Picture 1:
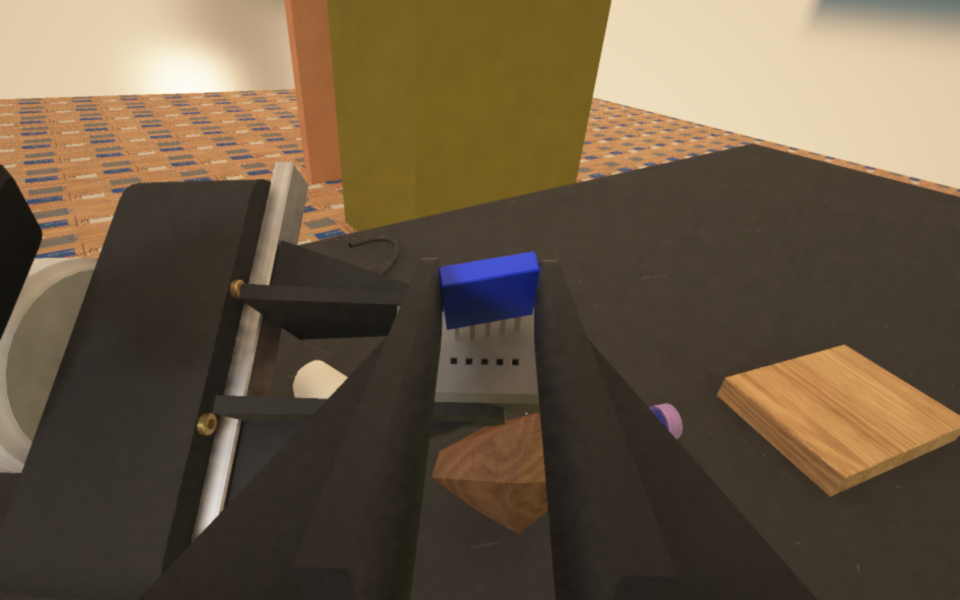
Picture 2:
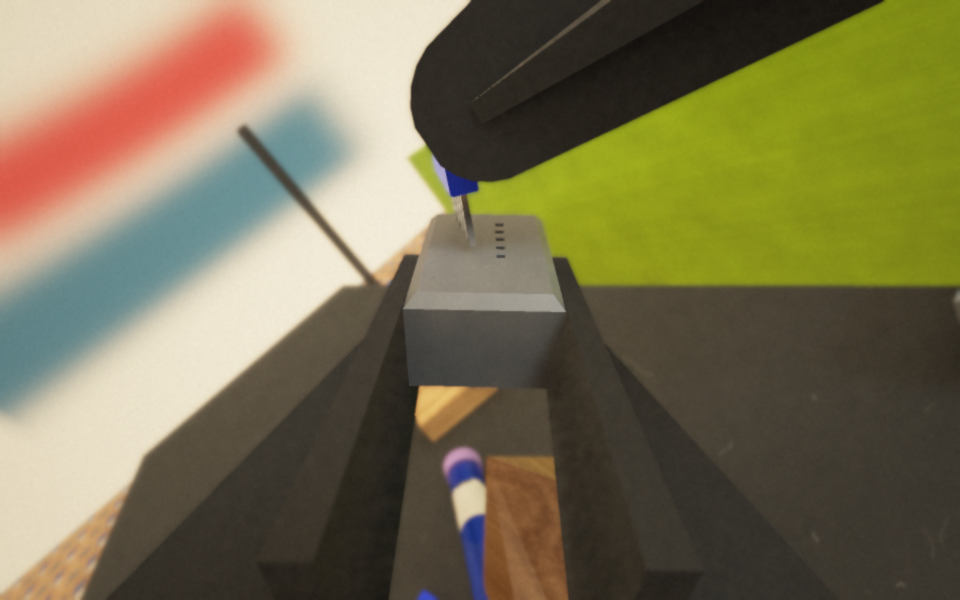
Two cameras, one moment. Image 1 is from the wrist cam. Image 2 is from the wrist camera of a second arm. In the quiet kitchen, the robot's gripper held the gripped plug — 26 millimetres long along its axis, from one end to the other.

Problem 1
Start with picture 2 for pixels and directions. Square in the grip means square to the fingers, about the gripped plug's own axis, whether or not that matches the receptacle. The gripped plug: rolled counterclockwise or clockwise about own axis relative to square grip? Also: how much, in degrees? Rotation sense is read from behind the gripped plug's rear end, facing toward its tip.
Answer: 13.2° counterclockwise
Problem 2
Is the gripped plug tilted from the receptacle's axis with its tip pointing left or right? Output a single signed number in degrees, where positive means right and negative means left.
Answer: 10.4
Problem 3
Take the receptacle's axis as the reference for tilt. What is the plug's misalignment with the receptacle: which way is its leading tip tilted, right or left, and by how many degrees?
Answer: Right, 10.4 degrees
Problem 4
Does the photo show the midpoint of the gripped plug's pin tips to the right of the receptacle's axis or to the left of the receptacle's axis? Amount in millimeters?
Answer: 6 mm left
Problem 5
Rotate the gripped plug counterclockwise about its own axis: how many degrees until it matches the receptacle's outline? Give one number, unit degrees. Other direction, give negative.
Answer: -13.2
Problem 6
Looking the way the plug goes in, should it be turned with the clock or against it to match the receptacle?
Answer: With it
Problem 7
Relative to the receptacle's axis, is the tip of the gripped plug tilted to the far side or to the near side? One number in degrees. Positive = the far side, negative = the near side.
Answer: -0.5
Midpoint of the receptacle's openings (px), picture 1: (484, 361)
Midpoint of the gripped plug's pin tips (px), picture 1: (487, 334)
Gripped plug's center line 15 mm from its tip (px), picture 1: (488, 299)
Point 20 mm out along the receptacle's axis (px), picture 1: (484, 334)
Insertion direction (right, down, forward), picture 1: [0.00, 0.37, 0.93]
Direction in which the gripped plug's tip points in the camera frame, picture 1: [-0.01, 0.53, 0.85]
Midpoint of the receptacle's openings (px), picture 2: (499, 239)
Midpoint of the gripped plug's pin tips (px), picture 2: (465, 231)
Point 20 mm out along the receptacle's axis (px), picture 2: (504, 120)
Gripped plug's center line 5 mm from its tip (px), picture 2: (460, 204)
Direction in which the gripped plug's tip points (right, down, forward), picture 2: [0.17, 0.85, 0.50]
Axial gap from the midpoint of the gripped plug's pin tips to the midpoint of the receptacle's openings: 1 mm
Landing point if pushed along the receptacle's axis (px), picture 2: (465, 237)
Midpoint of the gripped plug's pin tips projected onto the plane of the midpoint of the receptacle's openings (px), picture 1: (487, 335)
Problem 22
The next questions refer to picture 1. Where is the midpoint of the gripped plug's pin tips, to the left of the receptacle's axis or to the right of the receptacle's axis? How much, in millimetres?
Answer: 1 mm right
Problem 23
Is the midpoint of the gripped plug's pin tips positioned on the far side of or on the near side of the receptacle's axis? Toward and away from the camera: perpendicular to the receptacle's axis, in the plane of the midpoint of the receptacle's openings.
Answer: Far side
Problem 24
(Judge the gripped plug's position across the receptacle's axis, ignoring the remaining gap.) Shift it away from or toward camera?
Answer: Toward
